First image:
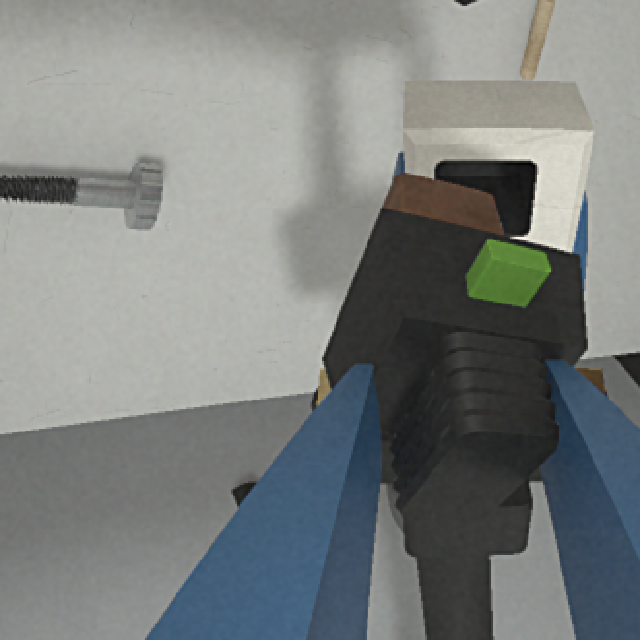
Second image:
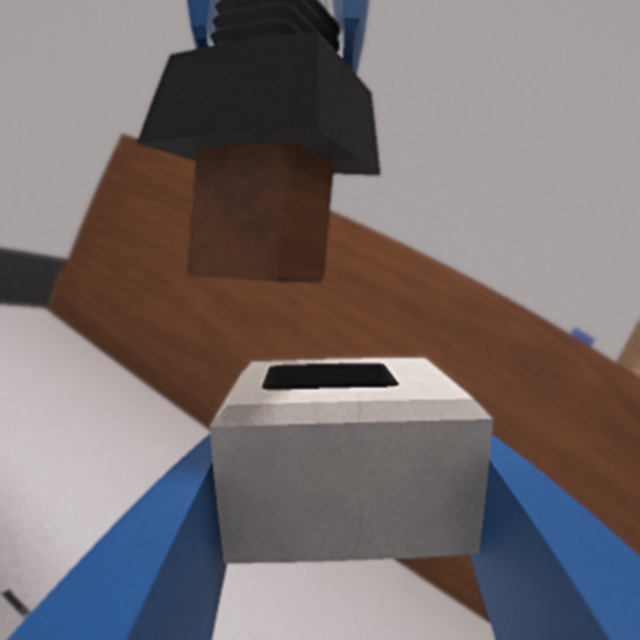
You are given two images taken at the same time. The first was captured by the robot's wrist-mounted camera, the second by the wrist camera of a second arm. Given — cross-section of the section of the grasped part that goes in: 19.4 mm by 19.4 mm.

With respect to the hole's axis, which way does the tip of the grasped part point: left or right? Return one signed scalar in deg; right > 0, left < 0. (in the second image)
-6
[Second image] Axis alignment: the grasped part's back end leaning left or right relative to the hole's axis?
right
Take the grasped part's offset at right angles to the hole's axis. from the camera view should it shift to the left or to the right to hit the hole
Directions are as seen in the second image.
to the right
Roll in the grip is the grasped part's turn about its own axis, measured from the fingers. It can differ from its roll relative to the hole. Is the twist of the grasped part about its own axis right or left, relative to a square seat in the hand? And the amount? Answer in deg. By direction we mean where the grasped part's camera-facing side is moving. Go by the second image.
left, 23 degrees
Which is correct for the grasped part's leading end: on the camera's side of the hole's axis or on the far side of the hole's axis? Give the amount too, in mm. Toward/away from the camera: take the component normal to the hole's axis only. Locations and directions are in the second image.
far side, 9.0 mm
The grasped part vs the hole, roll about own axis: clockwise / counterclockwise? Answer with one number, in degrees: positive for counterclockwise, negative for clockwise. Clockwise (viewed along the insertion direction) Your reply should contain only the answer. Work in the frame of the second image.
-23
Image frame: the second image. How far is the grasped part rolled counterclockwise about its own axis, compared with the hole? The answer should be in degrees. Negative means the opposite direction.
-23
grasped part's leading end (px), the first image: [427, 219]
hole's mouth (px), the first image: [485, 200]
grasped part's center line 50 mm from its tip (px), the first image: [469, 450]
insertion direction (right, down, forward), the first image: [-0.02, -0.83, 0.55]
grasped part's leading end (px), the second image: [257, 278]
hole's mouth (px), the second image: [328, 374]
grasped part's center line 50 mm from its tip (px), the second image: [282, 28]
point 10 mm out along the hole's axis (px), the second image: [327, 316]
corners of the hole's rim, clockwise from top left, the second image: [272, 365], [380, 362], [398, 386], [263, 390]
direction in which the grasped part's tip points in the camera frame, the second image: [-0.09, 0.94, 0.32]
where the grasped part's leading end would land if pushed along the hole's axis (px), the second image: [261, 367]
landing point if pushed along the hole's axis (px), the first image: [427, 169]
